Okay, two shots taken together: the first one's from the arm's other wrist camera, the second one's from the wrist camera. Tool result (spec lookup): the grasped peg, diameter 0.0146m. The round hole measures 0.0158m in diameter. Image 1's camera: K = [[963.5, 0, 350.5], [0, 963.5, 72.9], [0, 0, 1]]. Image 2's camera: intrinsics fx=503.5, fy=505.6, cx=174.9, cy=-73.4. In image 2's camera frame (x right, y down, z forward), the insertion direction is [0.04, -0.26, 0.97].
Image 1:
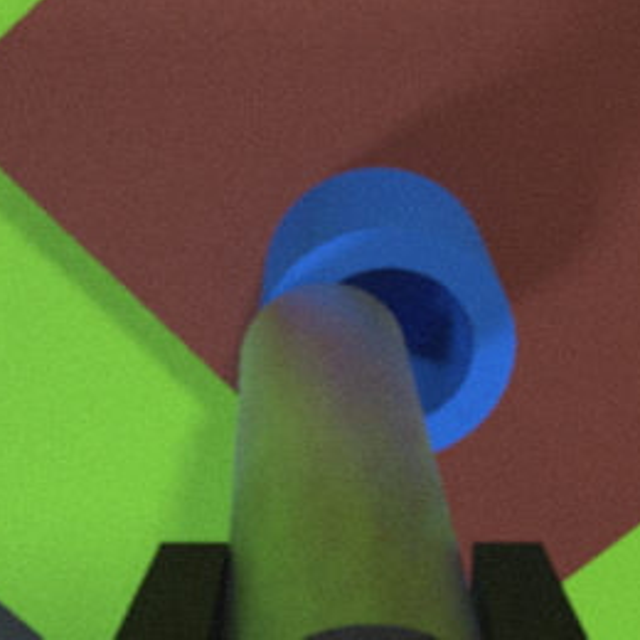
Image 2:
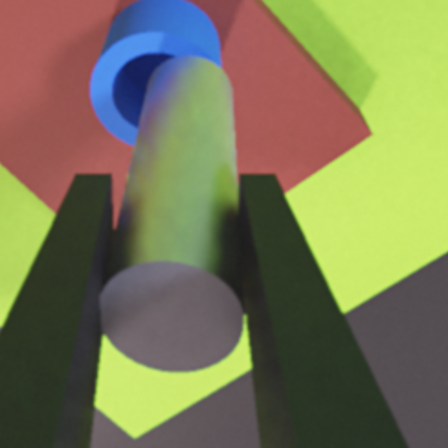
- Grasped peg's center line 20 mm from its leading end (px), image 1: (338,509)
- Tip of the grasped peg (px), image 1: (323,359)
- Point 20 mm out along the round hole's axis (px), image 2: (146,178)
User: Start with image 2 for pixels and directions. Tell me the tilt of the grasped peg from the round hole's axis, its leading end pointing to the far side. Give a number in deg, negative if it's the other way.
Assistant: -1
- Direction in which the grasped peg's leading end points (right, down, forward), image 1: [-0.08, -0.22, 0.97]
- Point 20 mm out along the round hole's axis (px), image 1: (407,497)
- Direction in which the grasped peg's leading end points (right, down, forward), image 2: [0.08, -0.27, 0.96]
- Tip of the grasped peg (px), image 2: (189,93)
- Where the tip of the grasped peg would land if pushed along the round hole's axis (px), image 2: (189,91)
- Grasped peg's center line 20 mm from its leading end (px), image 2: (182,181)
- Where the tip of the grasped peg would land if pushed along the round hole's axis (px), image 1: (323,355)
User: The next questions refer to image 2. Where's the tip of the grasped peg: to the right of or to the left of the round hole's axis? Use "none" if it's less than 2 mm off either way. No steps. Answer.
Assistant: Right
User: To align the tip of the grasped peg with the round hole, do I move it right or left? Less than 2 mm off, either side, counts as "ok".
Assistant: Left
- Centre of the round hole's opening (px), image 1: (386,348)
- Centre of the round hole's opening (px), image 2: (156,93)
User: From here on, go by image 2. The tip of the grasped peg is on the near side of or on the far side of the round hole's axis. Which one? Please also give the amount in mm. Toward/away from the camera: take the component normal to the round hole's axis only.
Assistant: 1 mm to the near side
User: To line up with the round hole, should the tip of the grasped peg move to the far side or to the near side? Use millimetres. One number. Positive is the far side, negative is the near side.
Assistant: +1
